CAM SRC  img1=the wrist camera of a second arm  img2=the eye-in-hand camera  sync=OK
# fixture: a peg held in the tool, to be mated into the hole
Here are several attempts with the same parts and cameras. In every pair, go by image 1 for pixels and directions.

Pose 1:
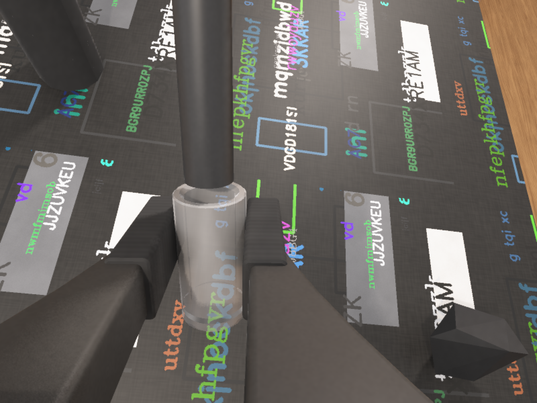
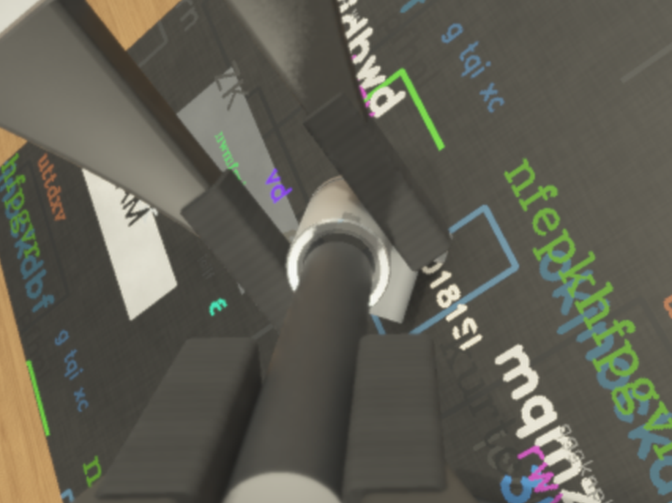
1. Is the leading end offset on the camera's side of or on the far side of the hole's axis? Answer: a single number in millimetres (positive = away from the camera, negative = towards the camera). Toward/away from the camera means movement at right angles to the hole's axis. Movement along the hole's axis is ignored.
0

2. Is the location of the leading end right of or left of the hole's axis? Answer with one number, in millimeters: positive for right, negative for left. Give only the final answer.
0

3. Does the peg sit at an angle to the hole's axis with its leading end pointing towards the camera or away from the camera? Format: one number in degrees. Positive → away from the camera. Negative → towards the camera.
0.0

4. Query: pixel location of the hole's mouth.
(209, 191)

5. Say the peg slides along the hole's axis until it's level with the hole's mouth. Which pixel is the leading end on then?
(209, 191)

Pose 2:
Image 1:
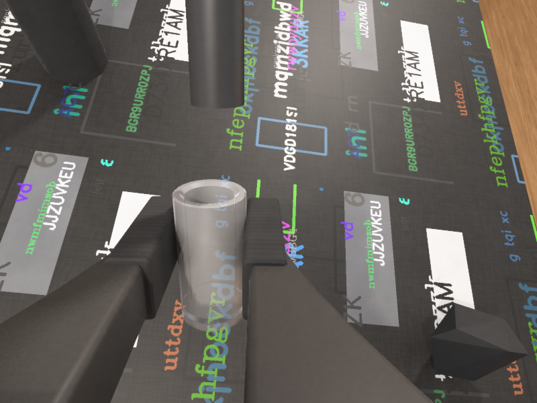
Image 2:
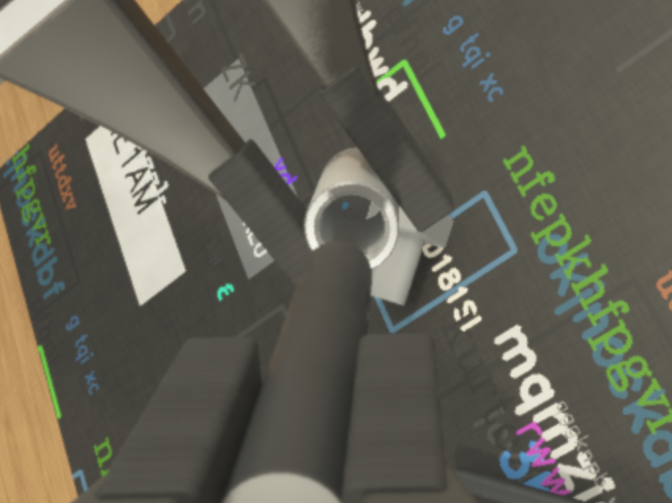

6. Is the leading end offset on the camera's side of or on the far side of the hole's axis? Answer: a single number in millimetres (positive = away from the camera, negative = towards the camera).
1

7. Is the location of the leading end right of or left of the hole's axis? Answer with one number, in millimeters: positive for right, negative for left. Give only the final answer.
3

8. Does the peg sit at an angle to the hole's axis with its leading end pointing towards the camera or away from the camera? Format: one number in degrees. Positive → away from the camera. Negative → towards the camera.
0.0

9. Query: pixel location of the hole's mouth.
(209, 191)

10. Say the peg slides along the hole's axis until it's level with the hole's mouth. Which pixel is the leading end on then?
(220, 190)

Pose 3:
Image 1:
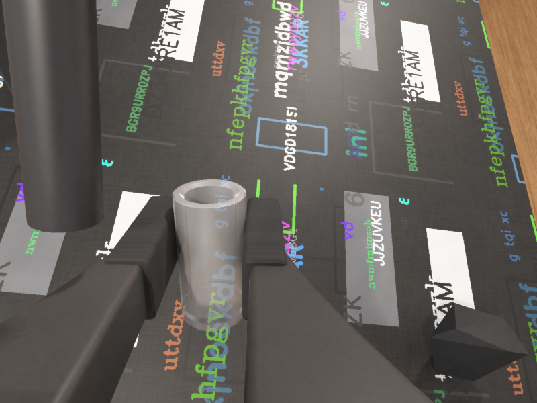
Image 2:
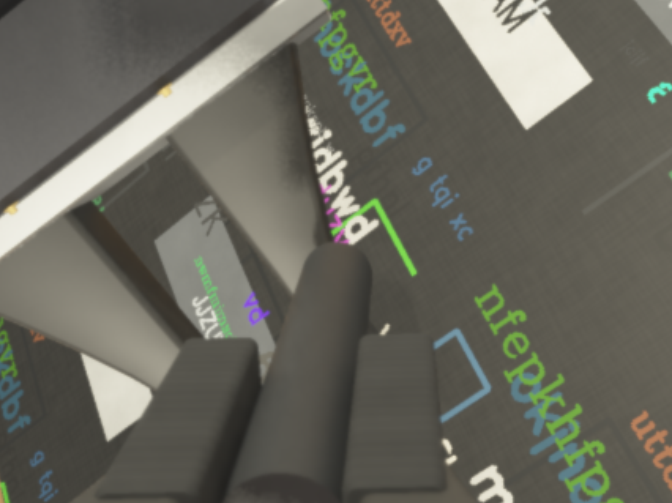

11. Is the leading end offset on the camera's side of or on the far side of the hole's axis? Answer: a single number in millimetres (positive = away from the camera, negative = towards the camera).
-18

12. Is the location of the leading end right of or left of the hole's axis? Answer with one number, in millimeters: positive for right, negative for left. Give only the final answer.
-29

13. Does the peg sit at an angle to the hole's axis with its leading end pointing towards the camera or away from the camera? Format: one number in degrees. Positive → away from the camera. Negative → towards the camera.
-2.1

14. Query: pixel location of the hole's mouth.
(209, 191)

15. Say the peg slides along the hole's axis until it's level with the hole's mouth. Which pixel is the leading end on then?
(72, 242)

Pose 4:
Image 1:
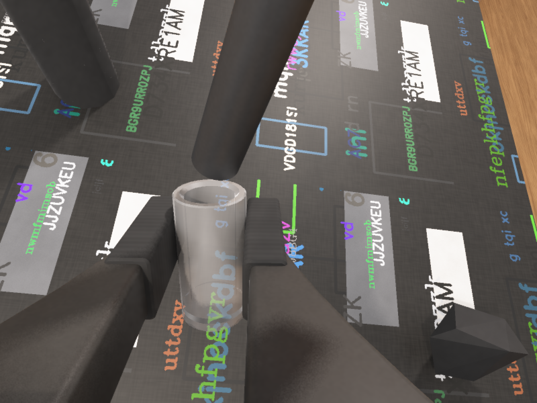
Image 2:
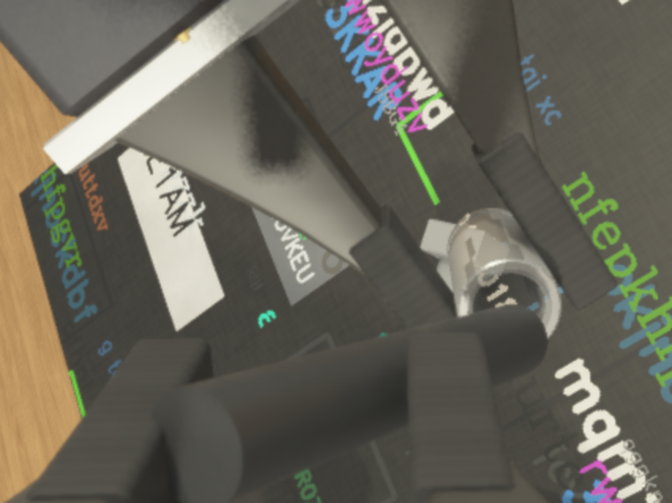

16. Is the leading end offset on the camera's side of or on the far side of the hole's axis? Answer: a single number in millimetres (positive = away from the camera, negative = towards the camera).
2

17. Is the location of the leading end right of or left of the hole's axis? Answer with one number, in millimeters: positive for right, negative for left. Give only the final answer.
2

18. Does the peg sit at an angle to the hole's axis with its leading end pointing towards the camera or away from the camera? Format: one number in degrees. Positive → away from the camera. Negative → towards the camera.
30.7

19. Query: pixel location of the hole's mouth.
(209, 191)

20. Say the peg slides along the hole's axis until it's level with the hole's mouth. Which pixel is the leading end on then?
(216, 188)
